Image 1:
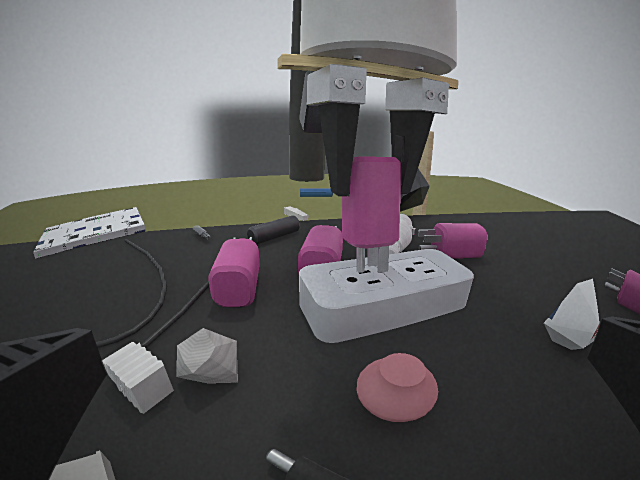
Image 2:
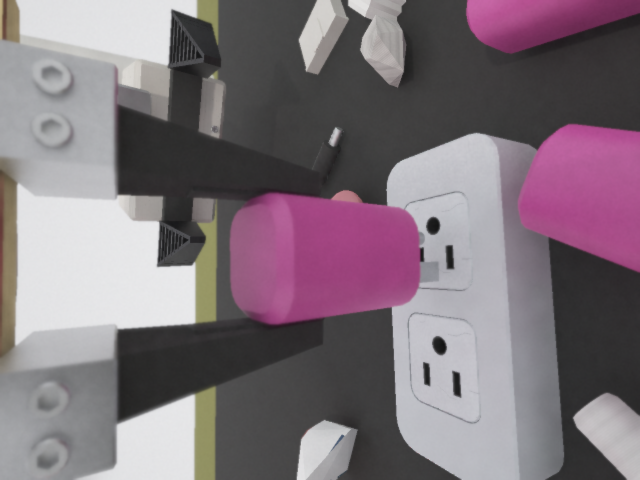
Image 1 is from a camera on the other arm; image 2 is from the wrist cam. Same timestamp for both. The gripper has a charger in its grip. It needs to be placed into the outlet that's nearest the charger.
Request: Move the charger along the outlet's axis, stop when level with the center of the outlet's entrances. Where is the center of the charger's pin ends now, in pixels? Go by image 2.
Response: (431, 255)

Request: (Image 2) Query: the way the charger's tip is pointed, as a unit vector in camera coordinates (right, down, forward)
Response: [0.79, 0.01, 0.61]

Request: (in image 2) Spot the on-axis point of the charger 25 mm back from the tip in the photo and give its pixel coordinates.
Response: (368, 256)

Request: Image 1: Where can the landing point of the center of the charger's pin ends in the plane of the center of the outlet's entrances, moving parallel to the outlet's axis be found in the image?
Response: (368, 278)

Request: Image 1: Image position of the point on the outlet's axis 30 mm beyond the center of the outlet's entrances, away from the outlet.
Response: (365, 229)

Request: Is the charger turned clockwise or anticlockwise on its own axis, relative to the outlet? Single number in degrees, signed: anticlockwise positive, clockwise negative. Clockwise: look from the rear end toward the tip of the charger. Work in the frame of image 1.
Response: -1

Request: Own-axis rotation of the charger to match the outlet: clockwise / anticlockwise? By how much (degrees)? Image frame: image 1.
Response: 1° anticlockwise

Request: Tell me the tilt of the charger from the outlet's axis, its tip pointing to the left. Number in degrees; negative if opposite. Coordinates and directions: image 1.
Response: -4

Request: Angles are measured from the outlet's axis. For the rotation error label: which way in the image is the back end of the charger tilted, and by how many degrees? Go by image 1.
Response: Left, 4°

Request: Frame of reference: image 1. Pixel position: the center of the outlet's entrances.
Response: (361, 278)

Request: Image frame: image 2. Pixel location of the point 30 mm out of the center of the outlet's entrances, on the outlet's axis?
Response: (363, 242)

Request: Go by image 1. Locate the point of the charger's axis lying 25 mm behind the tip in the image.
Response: (370, 227)

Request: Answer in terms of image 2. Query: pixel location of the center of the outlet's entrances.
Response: (433, 242)

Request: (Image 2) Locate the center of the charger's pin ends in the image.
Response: (420, 255)

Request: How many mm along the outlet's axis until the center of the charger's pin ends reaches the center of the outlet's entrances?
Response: 5 mm

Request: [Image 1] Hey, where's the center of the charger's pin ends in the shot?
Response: (369, 270)

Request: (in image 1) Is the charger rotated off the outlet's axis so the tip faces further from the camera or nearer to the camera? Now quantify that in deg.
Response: 8° nearer

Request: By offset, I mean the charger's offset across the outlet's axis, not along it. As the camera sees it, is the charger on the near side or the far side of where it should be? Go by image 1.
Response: the far side

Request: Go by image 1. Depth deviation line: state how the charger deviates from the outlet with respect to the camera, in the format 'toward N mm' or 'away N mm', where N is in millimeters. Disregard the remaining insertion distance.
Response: away 1 mm
